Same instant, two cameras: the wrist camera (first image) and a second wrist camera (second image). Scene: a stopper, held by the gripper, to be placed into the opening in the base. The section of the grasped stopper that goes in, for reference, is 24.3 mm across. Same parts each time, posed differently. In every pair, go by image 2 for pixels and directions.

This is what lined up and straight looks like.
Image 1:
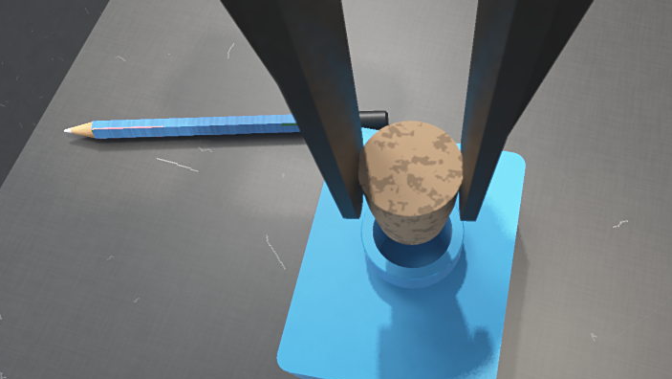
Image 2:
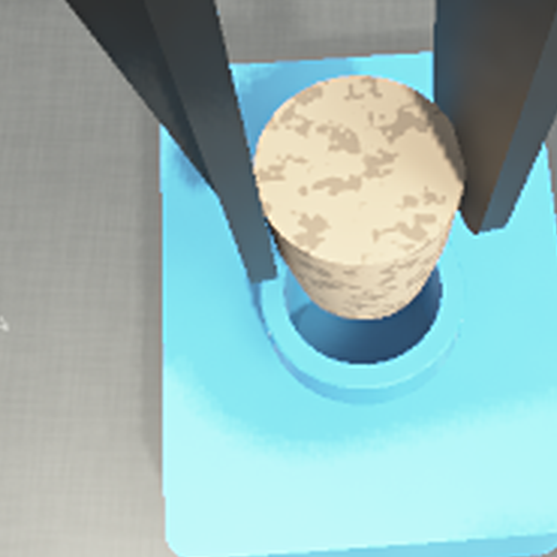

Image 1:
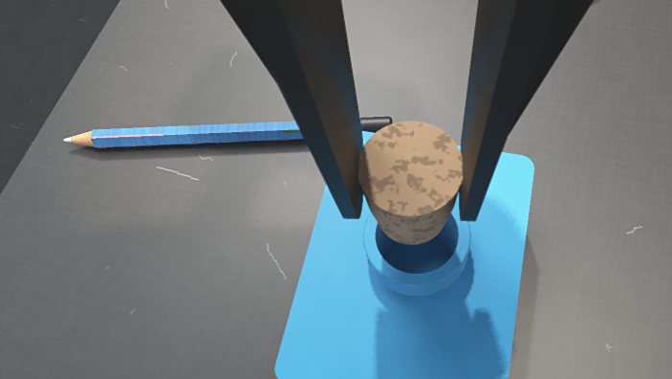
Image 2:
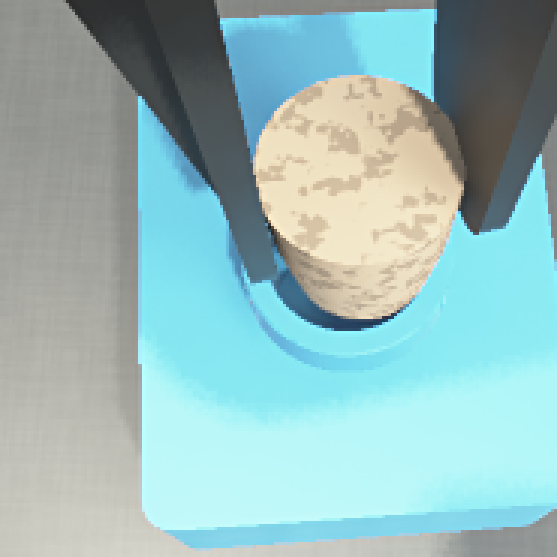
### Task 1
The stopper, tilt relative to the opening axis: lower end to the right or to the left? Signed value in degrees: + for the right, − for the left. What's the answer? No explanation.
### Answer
2
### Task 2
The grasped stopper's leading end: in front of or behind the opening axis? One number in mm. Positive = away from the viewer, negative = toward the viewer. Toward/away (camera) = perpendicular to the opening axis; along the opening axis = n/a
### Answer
-3.1
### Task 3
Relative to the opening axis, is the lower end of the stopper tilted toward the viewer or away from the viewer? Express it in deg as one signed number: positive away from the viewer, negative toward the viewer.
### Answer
-2
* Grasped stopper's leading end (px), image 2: (361, 254)
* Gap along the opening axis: 8.0 mm

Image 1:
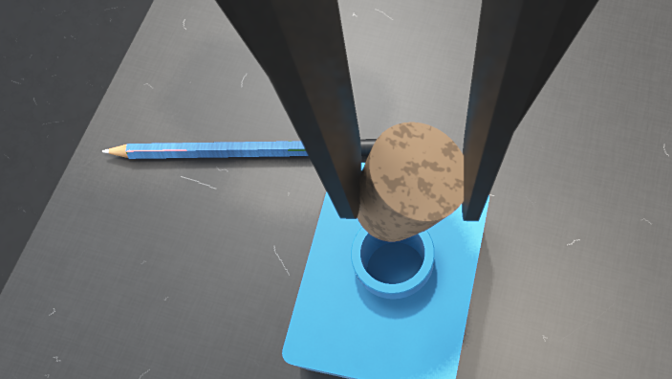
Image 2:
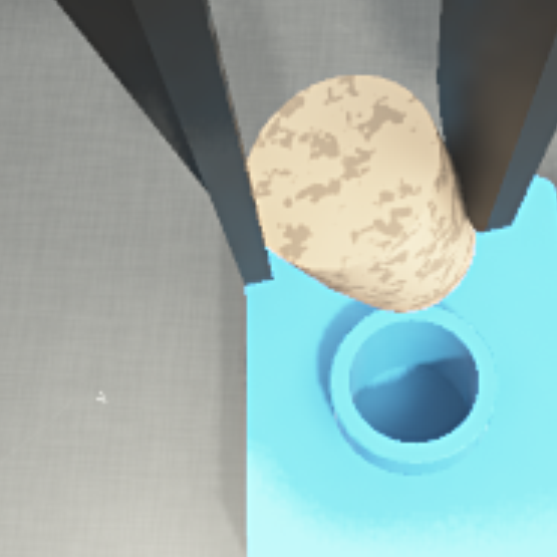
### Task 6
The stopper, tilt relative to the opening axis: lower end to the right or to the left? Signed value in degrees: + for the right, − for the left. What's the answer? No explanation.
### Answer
19
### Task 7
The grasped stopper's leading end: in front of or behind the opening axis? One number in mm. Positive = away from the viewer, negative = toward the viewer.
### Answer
1.8
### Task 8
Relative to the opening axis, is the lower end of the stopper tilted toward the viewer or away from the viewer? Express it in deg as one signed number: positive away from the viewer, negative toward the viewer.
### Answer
6
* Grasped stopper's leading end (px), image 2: (407, 246)
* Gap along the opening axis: 54.3 mm

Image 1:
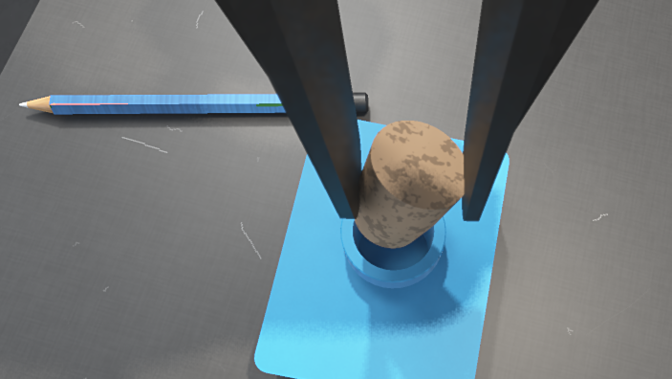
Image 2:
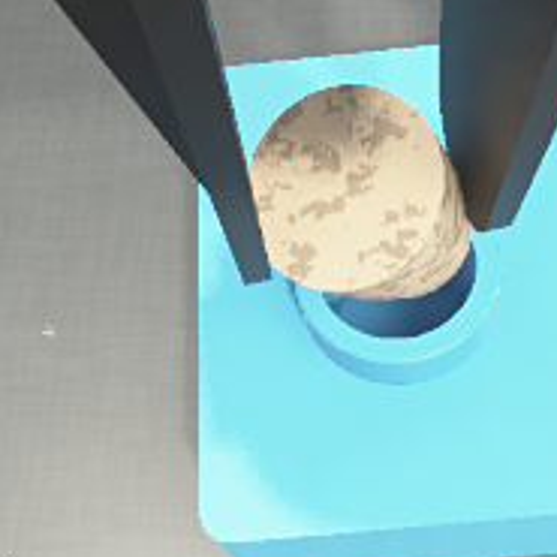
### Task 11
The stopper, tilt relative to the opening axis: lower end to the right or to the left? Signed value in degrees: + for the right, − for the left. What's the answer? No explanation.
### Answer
15
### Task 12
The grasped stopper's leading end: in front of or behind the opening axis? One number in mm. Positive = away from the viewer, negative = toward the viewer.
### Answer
-0.4
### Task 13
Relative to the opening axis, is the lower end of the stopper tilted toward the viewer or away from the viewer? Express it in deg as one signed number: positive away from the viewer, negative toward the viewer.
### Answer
15
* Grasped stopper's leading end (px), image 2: (404, 229)
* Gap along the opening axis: 11.9 mm
